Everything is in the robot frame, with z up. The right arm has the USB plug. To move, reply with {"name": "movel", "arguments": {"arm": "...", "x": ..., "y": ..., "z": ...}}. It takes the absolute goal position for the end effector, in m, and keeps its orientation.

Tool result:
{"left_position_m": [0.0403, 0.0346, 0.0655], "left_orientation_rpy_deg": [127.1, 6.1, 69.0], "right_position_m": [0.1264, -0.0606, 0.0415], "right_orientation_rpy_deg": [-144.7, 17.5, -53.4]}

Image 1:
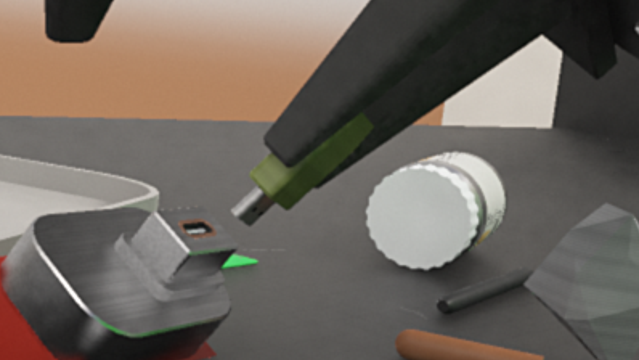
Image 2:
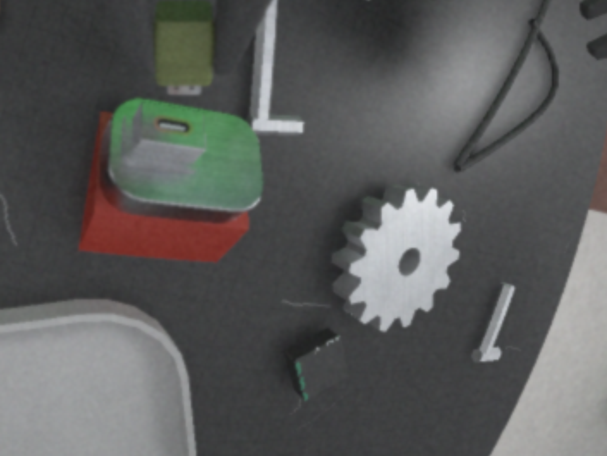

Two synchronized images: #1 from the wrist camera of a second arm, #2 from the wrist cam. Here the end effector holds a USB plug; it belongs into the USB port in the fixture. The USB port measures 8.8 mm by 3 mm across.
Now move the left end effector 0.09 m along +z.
{"name": "movel", "arguments": {"arm": "left", "x": 0.0403, "y": 0.0346, "z": 0.1555}}
